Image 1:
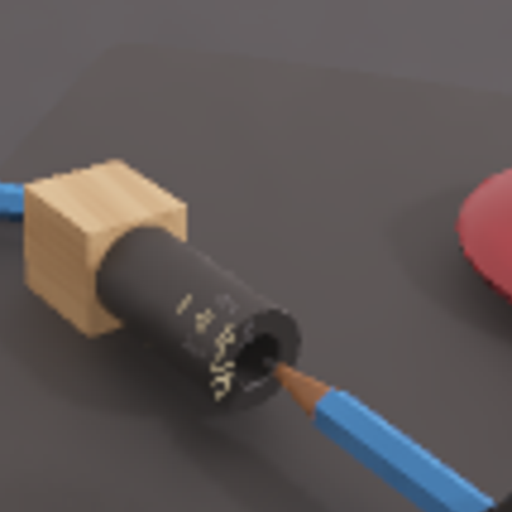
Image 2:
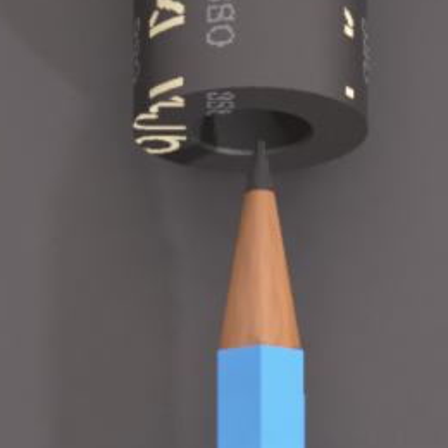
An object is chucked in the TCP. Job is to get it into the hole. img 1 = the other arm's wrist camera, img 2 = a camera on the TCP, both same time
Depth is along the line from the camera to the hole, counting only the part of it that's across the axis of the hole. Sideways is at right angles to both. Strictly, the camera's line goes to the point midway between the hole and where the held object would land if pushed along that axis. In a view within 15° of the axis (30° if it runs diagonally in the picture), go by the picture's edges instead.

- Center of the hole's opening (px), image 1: (256, 360)
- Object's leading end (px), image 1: (263, 359)
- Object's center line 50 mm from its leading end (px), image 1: (419, 477)
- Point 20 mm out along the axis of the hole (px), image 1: (315, 405)
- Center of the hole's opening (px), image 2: (250, 132)
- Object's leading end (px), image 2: (259, 141)
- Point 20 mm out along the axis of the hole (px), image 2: (250, 323)
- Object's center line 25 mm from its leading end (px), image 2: (260, 382)
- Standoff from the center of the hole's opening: 1.2 mm
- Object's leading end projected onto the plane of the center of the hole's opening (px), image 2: (259, 130)
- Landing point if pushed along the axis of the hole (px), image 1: (260, 357)
